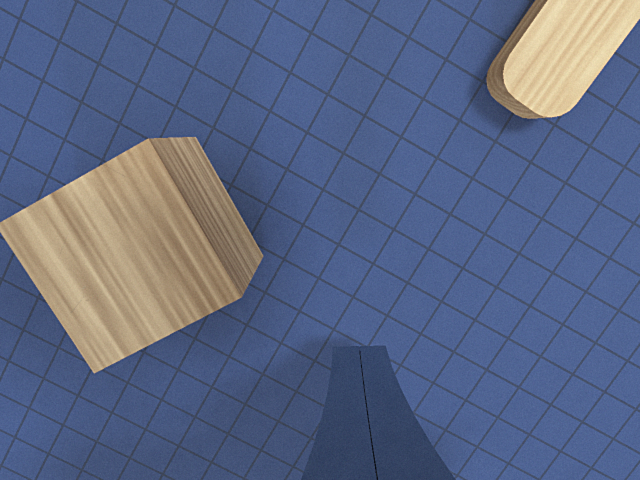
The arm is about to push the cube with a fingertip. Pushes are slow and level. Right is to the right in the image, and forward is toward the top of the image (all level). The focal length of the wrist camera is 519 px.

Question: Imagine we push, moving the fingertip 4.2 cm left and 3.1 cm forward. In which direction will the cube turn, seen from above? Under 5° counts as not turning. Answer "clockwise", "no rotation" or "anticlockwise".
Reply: anticlockwise
